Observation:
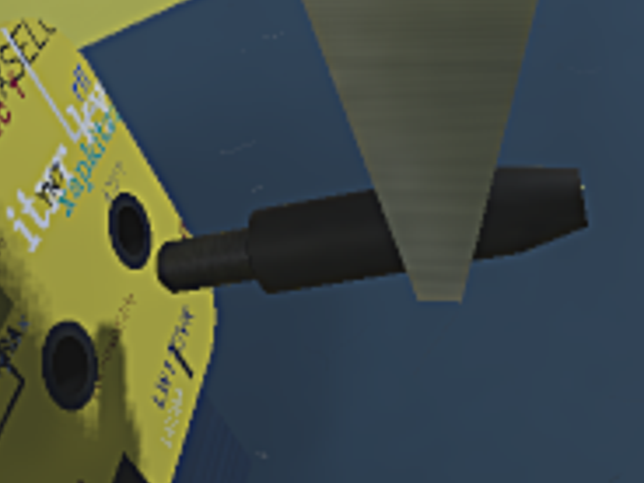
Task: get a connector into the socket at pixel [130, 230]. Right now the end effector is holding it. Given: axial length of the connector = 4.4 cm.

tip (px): (163, 268)
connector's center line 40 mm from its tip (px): (544, 204)
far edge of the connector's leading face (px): (171, 266)
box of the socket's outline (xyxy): [116, 205, 144, 256]
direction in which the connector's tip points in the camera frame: [-0.98, 0.17, 0.13]
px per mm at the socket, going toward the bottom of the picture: 8.9
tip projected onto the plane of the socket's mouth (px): (105, 278)
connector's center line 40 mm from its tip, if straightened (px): (541, 203)

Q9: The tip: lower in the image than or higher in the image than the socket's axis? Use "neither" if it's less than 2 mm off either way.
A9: lower

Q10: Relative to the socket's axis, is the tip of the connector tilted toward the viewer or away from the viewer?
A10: toward

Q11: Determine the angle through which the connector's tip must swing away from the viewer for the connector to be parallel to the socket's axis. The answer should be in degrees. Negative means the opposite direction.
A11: 3.6

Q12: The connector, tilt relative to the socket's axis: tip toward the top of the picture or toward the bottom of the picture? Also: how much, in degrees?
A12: up, 0.3°

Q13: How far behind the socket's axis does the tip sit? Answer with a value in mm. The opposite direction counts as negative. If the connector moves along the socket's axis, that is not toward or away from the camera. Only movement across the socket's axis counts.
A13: -6.6
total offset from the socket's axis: 8.1 mm
